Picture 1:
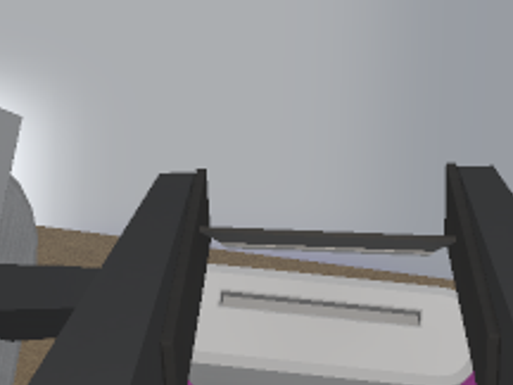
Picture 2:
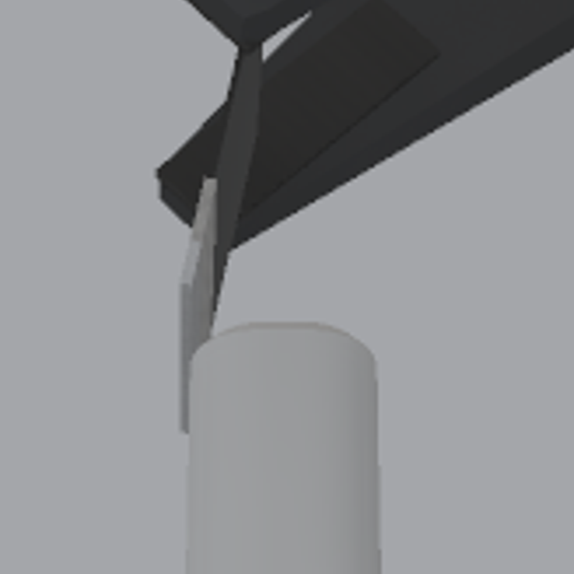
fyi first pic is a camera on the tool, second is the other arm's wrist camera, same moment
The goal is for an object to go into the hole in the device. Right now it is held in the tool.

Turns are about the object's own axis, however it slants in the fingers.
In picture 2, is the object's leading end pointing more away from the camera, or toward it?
toward
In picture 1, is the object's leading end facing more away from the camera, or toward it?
away
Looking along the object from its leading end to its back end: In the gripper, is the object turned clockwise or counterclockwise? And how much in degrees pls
3° counterclockwise
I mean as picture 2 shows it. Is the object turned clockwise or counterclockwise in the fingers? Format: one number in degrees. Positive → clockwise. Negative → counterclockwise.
-3
